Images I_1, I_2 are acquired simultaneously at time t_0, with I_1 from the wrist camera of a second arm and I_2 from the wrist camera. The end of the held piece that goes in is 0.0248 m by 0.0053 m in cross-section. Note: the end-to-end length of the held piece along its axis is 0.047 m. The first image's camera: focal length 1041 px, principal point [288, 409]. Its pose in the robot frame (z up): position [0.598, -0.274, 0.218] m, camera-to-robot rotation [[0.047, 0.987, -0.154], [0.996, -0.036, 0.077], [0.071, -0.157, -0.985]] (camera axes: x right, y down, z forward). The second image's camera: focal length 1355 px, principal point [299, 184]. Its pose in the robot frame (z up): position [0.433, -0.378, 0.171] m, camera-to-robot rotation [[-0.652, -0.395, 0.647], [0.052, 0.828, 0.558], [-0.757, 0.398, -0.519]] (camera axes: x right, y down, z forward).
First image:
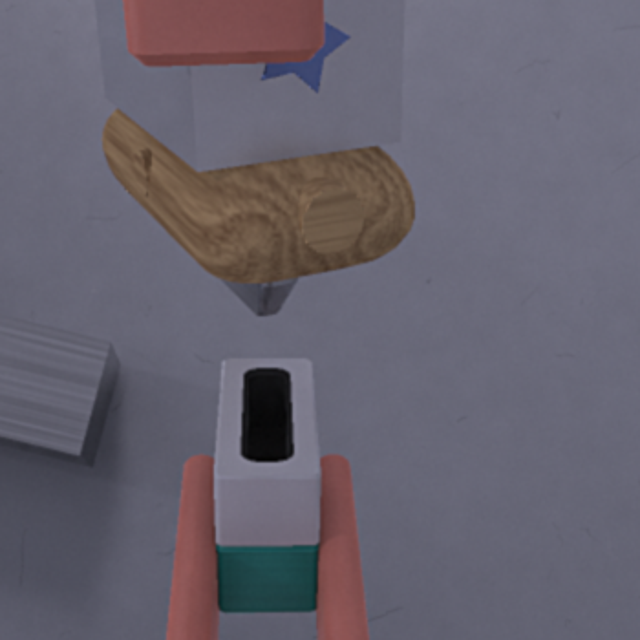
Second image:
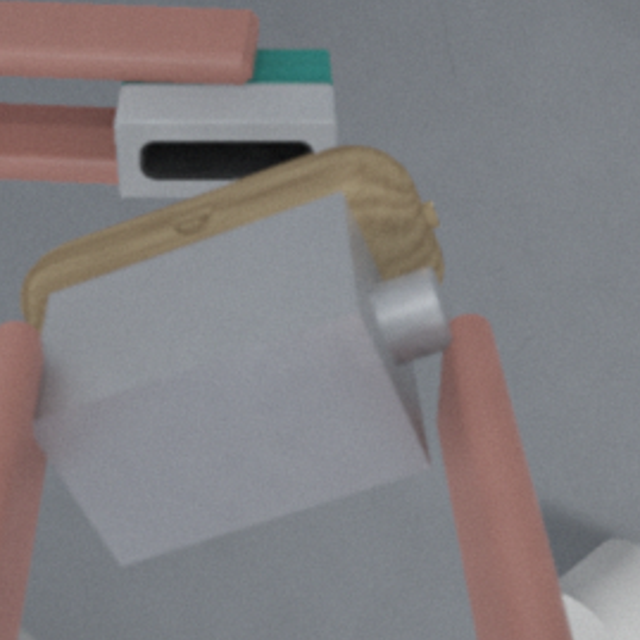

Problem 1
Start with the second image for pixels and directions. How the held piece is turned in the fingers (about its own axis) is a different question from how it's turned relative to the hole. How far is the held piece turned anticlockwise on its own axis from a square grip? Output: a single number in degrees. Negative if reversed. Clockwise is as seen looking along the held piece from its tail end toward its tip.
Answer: 22
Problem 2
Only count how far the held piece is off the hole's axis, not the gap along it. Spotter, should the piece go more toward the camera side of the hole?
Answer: No
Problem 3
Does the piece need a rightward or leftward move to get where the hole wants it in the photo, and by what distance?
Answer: Leftward, 1.0 mm
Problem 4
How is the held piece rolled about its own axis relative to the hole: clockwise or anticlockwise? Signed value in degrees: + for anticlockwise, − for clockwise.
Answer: 22
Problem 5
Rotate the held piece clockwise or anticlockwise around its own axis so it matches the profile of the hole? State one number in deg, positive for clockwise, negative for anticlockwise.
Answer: 22
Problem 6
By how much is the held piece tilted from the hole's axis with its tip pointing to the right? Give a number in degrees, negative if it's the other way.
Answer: -1
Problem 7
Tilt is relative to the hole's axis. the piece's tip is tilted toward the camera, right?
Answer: no
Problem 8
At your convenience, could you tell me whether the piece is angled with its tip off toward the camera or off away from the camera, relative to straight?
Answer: Away
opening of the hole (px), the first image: [267, 411]
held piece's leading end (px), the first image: [248, 294]
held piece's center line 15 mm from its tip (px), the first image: [243, 186]
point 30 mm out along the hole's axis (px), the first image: [266, 210]
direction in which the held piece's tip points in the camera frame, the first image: [0.03, 0.87, 0.49]
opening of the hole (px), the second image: [226, 160]
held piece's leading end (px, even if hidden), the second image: [232, 213]
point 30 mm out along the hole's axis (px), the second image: [222, 281]
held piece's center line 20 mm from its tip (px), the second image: [232, 298]
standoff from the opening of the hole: 17.7 mm
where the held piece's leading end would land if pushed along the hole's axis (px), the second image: [233, 146]
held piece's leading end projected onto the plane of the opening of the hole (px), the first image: [250, 407]
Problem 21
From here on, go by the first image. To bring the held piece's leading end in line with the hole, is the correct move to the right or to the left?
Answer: right
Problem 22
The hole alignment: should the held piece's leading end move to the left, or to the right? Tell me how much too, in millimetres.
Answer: 2.4 mm right
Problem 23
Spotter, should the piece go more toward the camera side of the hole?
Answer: Yes
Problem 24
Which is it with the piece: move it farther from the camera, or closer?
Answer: Move it closer to the camera, 1.2 mm.
